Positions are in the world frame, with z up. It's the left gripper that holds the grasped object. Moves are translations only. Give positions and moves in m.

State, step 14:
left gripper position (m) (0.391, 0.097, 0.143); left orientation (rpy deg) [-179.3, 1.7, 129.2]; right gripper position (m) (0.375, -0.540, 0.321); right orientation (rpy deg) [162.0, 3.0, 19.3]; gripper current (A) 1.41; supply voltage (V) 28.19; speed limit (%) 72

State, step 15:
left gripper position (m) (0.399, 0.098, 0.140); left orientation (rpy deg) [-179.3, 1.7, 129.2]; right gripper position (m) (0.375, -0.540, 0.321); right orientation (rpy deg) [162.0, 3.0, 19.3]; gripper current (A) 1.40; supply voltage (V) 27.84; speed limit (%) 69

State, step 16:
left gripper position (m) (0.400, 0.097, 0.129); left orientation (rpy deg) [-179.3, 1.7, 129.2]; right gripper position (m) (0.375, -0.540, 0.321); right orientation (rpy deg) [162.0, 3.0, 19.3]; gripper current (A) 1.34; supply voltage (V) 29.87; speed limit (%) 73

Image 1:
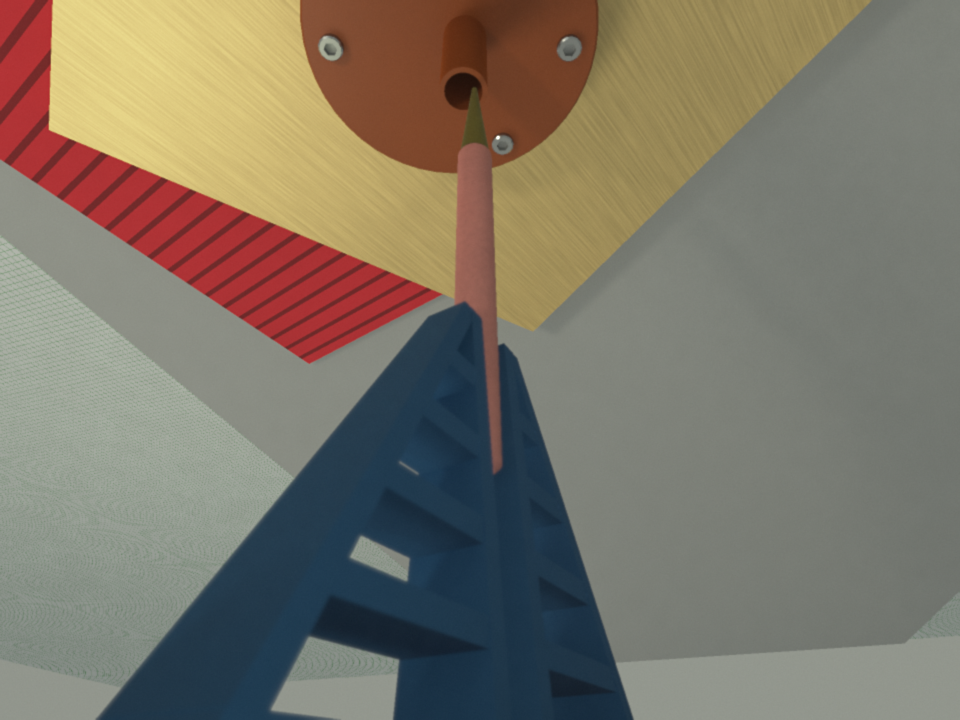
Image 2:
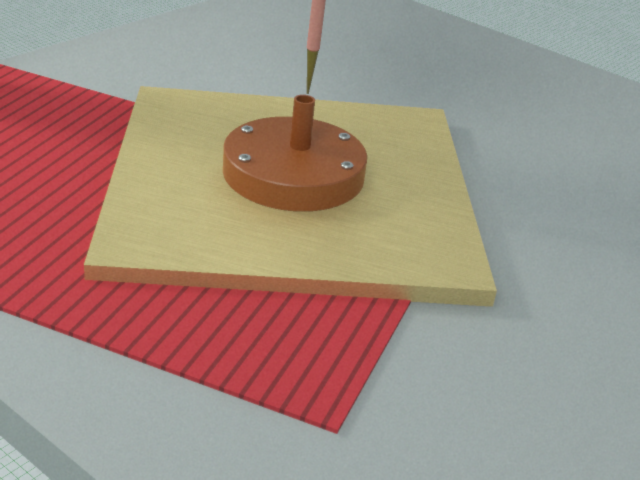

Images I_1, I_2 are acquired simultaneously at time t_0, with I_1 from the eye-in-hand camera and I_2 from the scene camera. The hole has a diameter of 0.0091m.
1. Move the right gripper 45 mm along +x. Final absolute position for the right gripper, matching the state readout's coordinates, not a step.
(0.420, -0.540, 0.321)

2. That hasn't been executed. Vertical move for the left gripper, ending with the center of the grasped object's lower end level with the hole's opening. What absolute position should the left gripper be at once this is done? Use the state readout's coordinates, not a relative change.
(0.400, 0.097, 0.127)
